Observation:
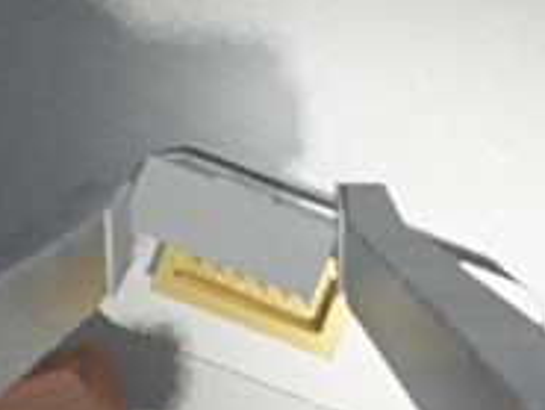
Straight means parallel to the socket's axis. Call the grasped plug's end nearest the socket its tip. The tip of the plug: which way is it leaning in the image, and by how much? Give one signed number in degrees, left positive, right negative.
-6.4°
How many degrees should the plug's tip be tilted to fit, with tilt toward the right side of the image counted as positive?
-6.4°
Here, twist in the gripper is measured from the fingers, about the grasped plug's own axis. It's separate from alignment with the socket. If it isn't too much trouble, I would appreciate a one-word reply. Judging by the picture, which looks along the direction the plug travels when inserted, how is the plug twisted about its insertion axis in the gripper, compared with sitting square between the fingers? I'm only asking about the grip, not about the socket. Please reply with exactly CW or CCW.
CW
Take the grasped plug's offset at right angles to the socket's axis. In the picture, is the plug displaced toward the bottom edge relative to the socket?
No
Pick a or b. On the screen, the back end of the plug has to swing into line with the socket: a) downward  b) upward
a
